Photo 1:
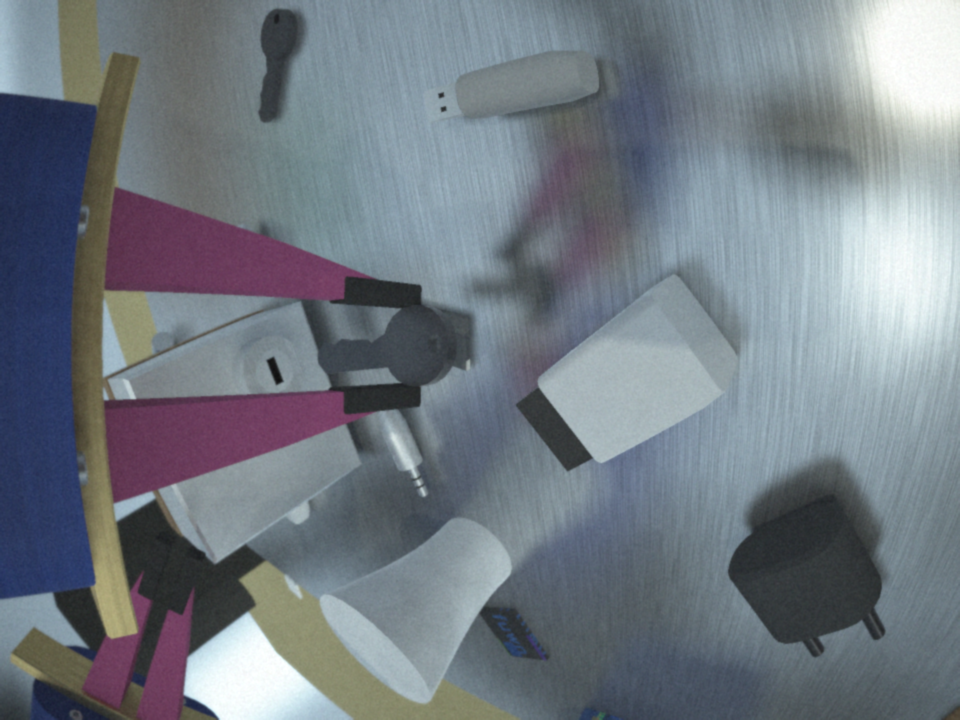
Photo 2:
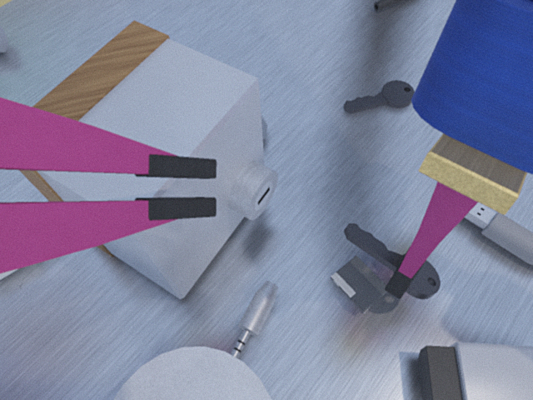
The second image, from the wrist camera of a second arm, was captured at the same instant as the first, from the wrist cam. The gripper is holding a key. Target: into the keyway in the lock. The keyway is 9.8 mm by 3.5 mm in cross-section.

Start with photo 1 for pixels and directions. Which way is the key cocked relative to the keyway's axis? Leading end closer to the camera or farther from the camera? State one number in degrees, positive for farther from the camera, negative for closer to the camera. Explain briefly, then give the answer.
If it were straight, the key would be seen about 31° from end-on
It's seen about 43° from end-on
Its tail end leans 43 - 31 = 12° farther from the camera, so its leading end points closer to the camera
Answer: -12

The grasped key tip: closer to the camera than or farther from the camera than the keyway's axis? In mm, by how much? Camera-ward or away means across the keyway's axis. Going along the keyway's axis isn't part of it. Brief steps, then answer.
Photo 1: leading end at (321, 358), keyway at (275, 370)
Photo 2: leading end at (345, 227), keyway at (263, 195)
Let g be the gap along the axis, d the offset away from photo 1's camera, and s the offset downward in photo 1
s ≈ -2.9 mm
In photo 1 it looks 13.5 mm out along the axis: 0.44 g + 0.9 d + 0.02 s = 13.5
In photo 2 it looks 36.9 mm out along the axis: 0.95 g + 0.22 d - 0.22 s = 36.9
Solving: g = 39.1 mm, d = -4.1 mm
Answer: Closer, 4.1 mm

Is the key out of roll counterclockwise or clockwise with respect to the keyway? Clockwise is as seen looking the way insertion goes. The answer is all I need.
Clockwise

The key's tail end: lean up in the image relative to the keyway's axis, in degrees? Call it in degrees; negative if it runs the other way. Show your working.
Leading end at (321, 358)
30 mm back along its center line: (403, 347)
If it were straight, that would be at (386, 352)
The difference has a component of 4.2 px up in the image
At about 4.12 px/mm, that's 4.2 / 4.12 = 1.0 mm
Its tail end leans asin(1.0 / 30) = 2° that way, so its leading end points down in the image
Answer: 2
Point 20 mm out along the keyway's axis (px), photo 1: (301, 369)
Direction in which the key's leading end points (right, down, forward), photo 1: [-0.87, 0.09, 0.49]
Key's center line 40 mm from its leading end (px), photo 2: (427, 283)
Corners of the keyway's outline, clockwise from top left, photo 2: (269, 186), (269, 190), (258, 205), (257, 202)
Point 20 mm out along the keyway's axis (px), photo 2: (301, 216)
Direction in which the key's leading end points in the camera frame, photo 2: [-0.81, -0.57, 0.13]
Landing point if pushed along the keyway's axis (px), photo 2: (268, 186)
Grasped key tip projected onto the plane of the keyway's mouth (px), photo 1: (264, 363)
